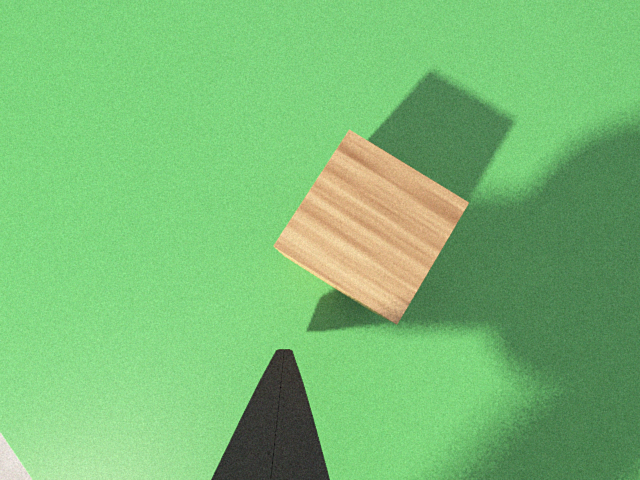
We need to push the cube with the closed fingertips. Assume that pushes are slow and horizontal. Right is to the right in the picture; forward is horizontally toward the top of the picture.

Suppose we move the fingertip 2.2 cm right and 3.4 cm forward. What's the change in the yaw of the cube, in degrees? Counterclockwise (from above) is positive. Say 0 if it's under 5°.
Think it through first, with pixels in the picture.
The push goes from (284, 356) to (341, 264).
In the picture, it goes mostly up.
The center of mass is at (362, 233). Projected to the push's height, it's at (359, 236).
The push's line passes through the center of mass.
Pushing up, through the center of mass, slides it with almost no turn.
Answer: 0
